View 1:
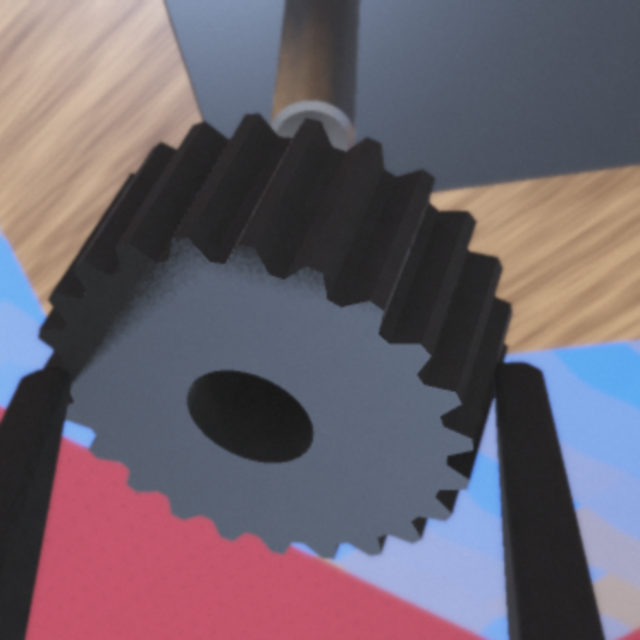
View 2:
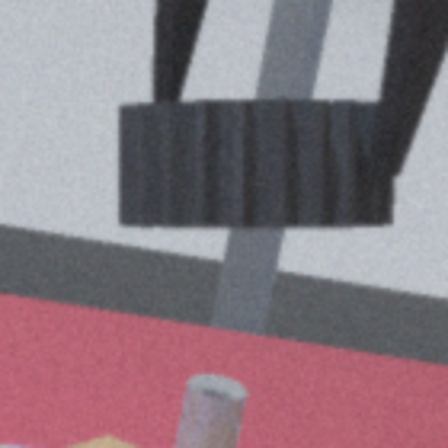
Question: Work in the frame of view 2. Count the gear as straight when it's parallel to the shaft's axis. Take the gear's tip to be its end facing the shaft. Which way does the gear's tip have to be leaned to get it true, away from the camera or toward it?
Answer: Away
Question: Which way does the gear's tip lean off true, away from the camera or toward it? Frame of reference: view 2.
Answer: Toward
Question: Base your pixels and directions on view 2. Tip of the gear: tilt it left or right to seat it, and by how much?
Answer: Left by 11°
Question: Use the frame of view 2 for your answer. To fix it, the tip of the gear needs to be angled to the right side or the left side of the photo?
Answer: It needs to be angled to the left side.
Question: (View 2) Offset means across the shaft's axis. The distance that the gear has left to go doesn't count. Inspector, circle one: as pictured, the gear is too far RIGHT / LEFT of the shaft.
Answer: Right
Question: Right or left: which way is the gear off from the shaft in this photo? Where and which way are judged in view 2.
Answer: It's off to the right.
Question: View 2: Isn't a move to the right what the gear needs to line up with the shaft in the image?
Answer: No
